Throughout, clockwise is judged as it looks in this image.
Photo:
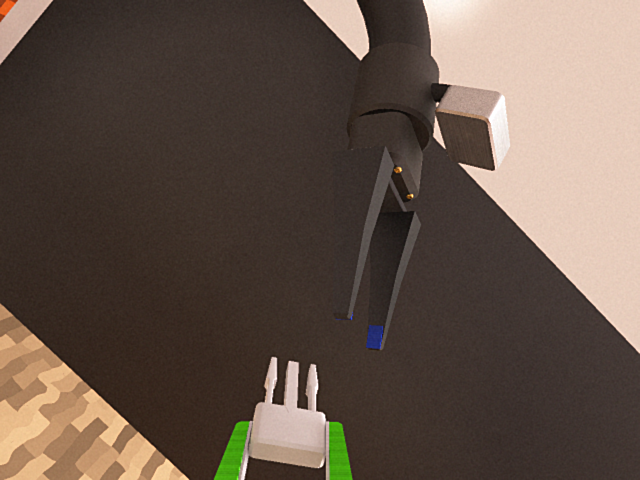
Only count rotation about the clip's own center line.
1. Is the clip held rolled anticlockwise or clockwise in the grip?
clockwise
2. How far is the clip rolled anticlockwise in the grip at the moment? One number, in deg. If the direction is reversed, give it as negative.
-13
